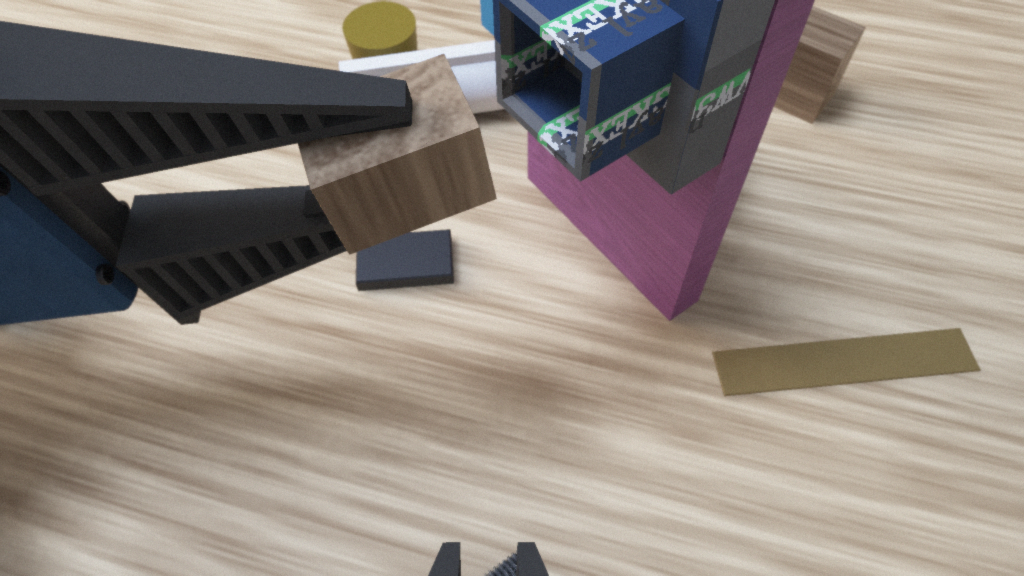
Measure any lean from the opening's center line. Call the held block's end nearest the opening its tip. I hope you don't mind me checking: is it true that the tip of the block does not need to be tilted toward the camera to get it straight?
Yes

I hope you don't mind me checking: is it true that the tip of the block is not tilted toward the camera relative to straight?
No

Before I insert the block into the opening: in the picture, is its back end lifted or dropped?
Lifted

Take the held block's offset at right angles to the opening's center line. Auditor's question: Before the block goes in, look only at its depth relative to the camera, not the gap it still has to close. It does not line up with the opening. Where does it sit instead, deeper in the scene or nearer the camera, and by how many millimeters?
Deeper in the scene, 4 mm

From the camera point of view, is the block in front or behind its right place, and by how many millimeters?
Behind, 4 mm

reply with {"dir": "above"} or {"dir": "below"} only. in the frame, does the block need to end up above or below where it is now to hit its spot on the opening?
{"dir": "above"}

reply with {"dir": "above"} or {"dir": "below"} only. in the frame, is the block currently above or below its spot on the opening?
{"dir": "below"}

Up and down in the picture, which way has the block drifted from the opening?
Down
